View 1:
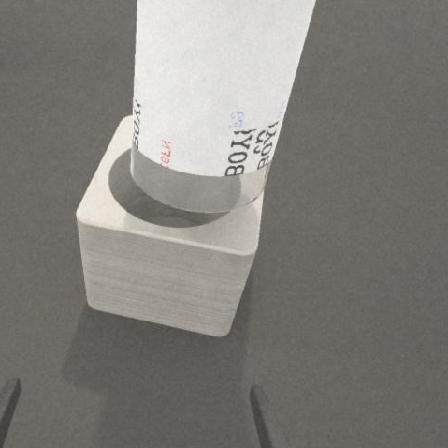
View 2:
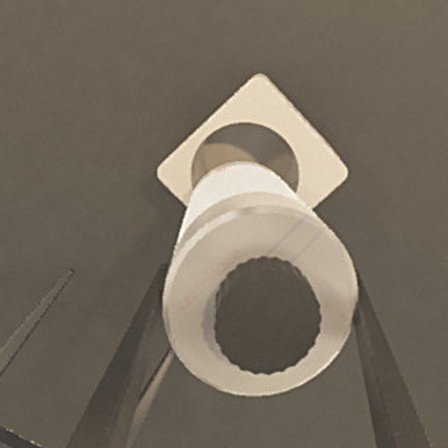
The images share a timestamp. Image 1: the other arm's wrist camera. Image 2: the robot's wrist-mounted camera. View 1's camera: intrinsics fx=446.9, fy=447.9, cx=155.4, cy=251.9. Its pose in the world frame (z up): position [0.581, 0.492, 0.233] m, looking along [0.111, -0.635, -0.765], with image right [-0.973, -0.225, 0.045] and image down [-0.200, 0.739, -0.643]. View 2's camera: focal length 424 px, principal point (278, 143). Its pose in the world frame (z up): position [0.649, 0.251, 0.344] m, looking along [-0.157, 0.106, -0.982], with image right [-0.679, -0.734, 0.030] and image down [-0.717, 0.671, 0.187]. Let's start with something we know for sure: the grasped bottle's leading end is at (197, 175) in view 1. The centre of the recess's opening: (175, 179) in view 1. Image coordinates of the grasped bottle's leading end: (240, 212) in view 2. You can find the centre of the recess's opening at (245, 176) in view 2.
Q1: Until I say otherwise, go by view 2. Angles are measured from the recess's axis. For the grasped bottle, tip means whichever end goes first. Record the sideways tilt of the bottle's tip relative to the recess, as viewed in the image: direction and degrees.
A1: Left, 5°
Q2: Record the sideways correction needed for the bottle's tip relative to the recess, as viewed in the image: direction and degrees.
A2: Right, 5°
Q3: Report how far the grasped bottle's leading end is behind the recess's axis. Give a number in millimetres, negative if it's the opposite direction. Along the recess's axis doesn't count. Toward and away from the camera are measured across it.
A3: +19
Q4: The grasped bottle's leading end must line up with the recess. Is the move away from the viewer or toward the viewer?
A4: toward
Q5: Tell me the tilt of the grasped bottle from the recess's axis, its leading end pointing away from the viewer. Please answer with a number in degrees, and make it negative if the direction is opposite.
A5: +8
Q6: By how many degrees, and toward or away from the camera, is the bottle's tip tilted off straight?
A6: 8 degrees, away from the camera.
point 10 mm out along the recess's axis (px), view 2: (244, 180)
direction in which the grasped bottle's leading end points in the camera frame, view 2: [-0.15, -0.07, 0.99]
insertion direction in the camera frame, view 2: [-0.03, -0.19, 0.98]
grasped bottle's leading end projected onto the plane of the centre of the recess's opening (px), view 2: (242, 203)
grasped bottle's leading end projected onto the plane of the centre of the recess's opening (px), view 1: (193, 201)
